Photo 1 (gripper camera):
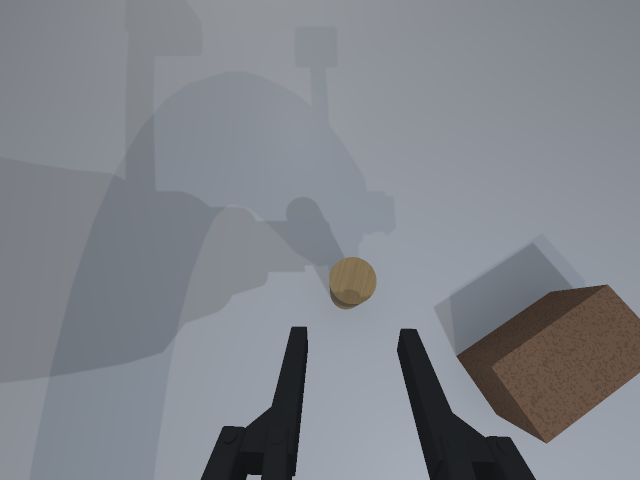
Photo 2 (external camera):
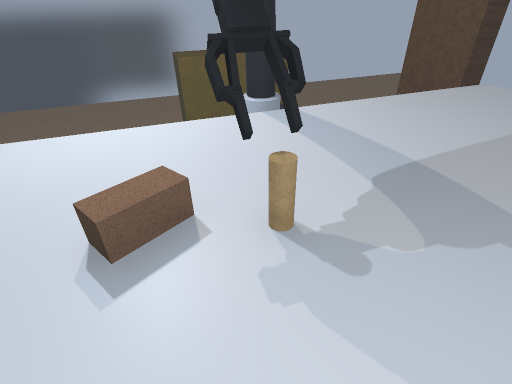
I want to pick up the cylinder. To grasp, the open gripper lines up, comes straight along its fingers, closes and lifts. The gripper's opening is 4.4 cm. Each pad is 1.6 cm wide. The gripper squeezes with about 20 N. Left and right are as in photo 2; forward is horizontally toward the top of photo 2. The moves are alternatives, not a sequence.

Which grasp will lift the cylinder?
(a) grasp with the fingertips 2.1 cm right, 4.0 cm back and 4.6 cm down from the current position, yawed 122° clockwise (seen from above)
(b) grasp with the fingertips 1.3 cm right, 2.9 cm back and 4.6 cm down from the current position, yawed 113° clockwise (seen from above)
(b)

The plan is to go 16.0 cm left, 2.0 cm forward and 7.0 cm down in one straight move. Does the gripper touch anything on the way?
Yes.

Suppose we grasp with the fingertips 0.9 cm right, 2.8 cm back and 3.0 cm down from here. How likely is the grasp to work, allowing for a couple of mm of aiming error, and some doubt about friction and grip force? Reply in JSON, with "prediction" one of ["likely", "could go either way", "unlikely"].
{"prediction": "likely"}

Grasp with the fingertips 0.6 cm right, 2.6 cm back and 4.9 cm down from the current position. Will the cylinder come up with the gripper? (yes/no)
yes

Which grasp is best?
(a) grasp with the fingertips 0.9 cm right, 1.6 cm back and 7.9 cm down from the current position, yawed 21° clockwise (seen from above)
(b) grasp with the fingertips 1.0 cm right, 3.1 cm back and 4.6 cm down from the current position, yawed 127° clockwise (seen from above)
(b)

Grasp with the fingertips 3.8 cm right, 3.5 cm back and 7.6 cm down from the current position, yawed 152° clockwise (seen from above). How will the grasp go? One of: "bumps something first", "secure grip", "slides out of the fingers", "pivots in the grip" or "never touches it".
never touches it

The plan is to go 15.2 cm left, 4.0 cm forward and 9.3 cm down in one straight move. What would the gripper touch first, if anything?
The box

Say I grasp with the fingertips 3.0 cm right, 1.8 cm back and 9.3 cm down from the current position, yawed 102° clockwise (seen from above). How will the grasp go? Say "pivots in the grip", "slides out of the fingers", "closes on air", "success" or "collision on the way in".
collision on the way in

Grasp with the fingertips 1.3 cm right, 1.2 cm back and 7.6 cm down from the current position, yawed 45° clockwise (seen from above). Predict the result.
A finger catches its edge, and pushes it aside.

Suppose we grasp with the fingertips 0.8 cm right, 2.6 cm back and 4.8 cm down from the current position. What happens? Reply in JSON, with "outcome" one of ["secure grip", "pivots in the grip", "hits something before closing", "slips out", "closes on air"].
{"outcome": "secure grip"}
